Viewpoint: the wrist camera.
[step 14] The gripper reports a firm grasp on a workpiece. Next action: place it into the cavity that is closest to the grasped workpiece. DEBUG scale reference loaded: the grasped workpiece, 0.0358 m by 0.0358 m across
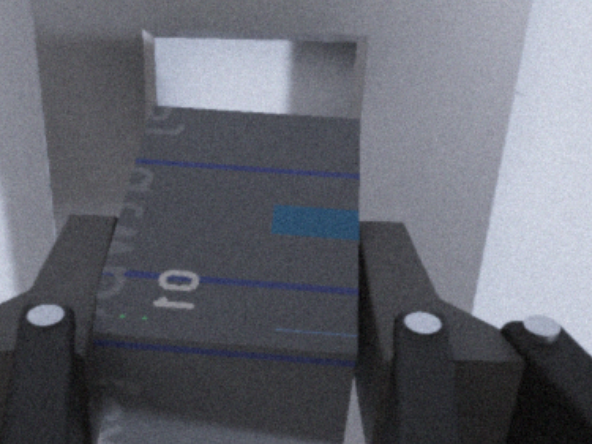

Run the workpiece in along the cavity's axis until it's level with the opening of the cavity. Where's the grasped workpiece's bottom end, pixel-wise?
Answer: (253, 141)

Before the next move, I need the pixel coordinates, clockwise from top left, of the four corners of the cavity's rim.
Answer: (153, 40), (357, 44), (341, 223), (159, 219)

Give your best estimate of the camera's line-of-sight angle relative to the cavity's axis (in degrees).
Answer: 24°

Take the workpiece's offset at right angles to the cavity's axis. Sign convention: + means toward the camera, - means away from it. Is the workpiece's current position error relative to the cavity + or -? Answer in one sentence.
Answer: The error is -.

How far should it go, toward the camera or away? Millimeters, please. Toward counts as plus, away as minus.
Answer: +1.1 mm

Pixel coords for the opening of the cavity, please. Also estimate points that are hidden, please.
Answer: (253, 137)

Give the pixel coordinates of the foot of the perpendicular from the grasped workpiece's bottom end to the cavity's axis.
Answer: (253, 187)

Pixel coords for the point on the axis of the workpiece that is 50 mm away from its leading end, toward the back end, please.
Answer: (222, 409)

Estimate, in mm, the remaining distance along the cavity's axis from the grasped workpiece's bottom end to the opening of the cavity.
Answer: 22.7 mm

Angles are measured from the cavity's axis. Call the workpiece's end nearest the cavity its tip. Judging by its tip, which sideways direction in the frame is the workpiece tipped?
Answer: Right

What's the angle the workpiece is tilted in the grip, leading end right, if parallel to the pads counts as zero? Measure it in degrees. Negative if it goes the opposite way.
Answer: 5

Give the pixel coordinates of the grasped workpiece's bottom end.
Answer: (253, 192)

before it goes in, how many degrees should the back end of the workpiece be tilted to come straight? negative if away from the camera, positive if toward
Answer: +12°

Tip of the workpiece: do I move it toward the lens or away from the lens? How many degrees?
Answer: Away from the lens, 12°
